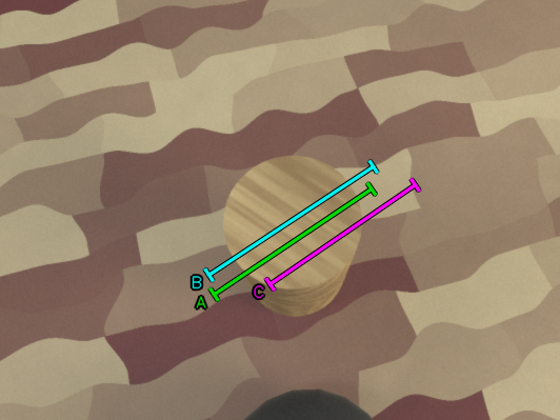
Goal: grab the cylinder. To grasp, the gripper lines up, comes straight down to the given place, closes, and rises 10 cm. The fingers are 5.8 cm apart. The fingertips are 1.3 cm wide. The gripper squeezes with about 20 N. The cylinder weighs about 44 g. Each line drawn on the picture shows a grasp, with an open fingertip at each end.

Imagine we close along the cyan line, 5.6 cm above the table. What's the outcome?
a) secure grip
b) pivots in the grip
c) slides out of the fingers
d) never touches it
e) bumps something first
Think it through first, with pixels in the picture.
Open fingertips: (209, 275) and (373, 166)
Way in: clear.
The fingers overlap it by 0.4 cm from their tips.
Width at the pads: 3.9 cm
Once gripped, the pads press on it head-on.
Weight: about 44 g
Center of mass: (294, 245), 0.1 cm horizontally from the middle of where it's gripped
The pads can hold that.
Answer: a
